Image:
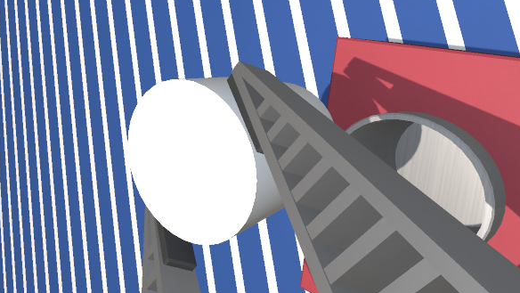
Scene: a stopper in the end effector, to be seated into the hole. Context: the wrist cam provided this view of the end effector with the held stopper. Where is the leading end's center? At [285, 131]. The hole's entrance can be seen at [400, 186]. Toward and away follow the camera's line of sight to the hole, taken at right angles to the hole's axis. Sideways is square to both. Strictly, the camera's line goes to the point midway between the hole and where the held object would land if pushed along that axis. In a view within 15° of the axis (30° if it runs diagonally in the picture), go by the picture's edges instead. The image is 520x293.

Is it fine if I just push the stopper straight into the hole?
No. Swing the stopper's rear end 4.5 degrees toward the top of the picture, pivoting on its leading end. Move the stopper 18.3 mm toward the bottom of the picture and 14.8 mm toward the viewer. Then push it straight in.
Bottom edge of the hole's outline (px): [429, 258]
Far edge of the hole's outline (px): [337, 196]
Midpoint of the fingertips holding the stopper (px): [201, 138]
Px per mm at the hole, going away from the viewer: 4.3
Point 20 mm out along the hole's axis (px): [363, 198]
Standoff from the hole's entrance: 16.7 mm
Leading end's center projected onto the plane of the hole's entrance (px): [318, 127]
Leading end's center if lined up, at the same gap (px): [370, 196]
